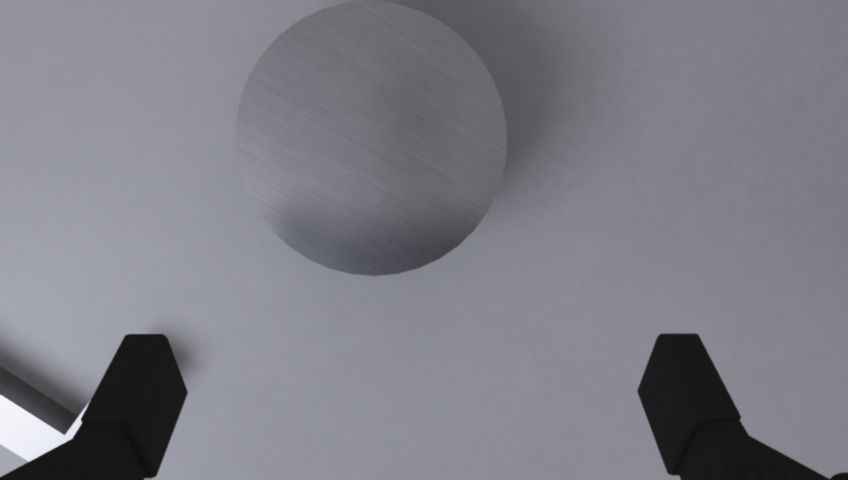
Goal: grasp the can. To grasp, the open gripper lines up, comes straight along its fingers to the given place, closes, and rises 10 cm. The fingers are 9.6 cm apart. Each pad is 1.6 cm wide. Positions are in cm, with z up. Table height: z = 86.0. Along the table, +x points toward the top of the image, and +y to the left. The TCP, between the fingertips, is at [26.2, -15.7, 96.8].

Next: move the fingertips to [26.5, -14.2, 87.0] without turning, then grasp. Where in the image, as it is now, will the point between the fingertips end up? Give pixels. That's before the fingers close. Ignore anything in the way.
[372, 240]

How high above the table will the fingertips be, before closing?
1.0 cm

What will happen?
It slips out as the fingers close.
